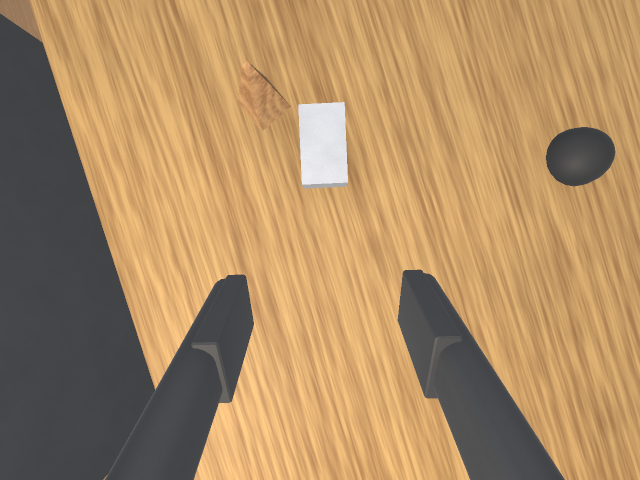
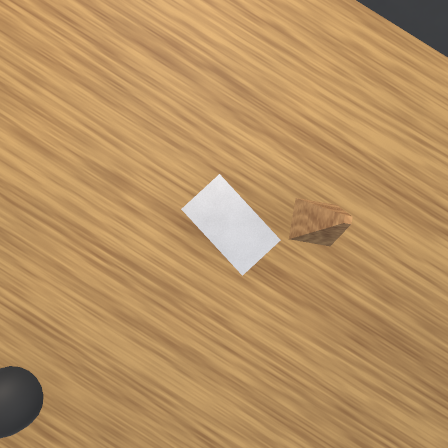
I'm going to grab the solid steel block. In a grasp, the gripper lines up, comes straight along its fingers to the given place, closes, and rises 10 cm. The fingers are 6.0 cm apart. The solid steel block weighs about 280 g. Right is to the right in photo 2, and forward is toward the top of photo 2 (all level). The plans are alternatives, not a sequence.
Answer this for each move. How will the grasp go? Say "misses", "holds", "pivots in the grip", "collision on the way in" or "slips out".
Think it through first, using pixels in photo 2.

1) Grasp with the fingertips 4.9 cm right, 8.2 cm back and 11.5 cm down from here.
Open fingertips: (182, 269) and (245, 212)
Their height above the table: 0.1 cm
Way in: a finger hits the solid steel block at (227, 185).
Answer: collision on the way in

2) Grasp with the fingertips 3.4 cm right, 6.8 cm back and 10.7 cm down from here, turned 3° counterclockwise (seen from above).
Open fingertips: (160, 252) and (223, 190)
Their height above the table: 1.0 cm
Way in: a finger hits the solid steel block at (214, 179).
Answer: collision on the way in

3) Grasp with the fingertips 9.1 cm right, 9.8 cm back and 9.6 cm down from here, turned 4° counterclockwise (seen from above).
Open fingertips: (245, 301) and (310, 234)
Their height above the table: 2.0 cm
Way in: a finger hits the pyramid at (340, 216).
Answer: collision on the way in
